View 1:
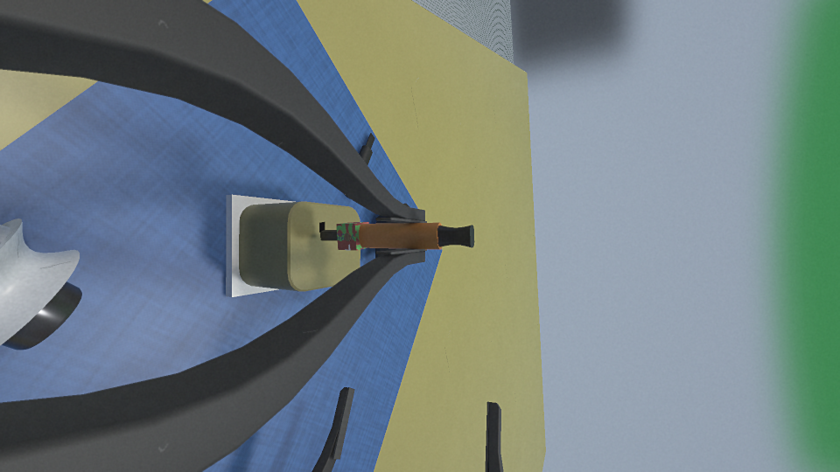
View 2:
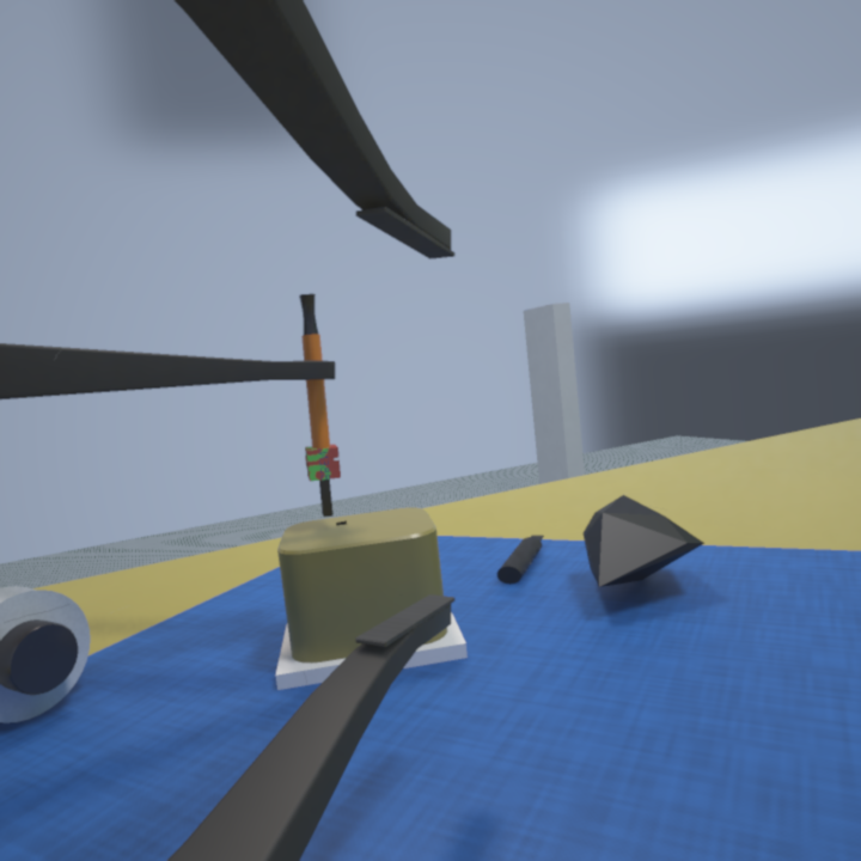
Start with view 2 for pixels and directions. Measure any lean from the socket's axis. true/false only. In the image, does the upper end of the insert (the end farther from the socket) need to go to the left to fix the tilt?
true
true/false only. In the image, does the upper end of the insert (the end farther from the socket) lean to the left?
false
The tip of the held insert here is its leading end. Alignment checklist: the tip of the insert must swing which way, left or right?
right
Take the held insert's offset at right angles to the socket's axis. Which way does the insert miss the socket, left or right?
left
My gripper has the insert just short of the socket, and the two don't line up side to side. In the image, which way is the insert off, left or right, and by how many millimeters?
Left, 4 mm
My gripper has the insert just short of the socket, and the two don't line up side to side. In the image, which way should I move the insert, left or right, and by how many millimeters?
Right, 4 mm
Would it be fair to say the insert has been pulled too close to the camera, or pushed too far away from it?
pulled
